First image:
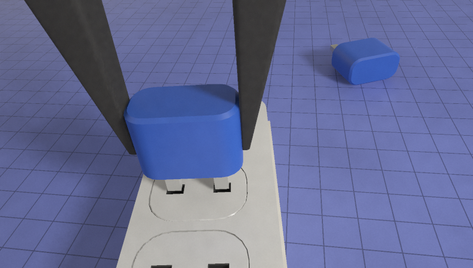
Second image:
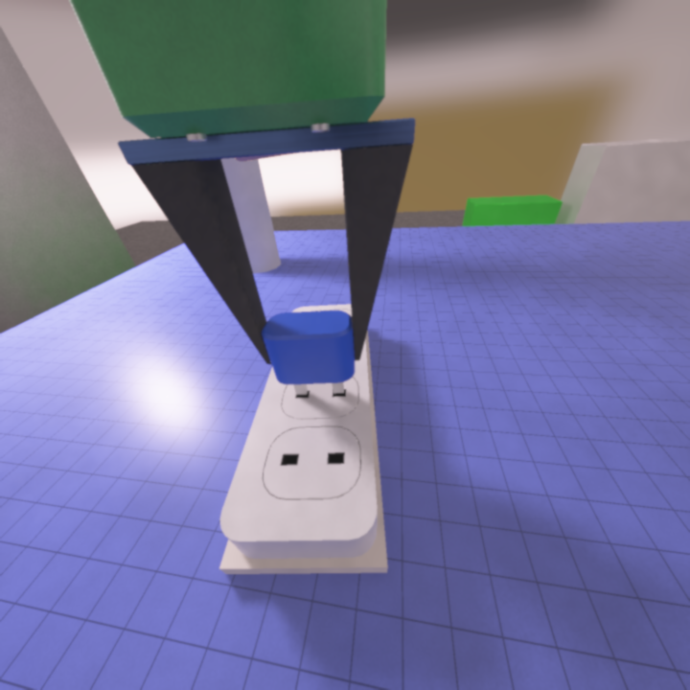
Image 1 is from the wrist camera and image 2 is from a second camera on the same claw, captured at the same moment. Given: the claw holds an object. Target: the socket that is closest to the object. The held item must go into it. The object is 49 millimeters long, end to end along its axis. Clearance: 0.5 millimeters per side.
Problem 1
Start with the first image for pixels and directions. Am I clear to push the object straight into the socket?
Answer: Yes. It's lined up and straight, so push it straight in.
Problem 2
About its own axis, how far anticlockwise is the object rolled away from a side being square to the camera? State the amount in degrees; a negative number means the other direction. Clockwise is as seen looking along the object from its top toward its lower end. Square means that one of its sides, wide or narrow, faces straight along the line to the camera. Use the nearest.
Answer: -13
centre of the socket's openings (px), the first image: (198, 188)
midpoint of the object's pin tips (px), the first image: (198, 187)
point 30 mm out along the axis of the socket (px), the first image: (189, 139)
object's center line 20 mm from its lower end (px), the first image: (192, 156)
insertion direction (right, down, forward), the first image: [0.06, 0.77, 0.64]
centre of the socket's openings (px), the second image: (320, 393)
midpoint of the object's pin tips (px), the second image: (320, 391)
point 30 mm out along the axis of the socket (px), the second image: (313, 354)
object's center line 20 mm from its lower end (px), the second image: (315, 366)
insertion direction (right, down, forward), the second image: [0.06, 0.79, 0.61]
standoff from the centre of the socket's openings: 1 mm
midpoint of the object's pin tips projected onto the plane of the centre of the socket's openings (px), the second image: (320, 393)
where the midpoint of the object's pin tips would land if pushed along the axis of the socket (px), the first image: (199, 189)
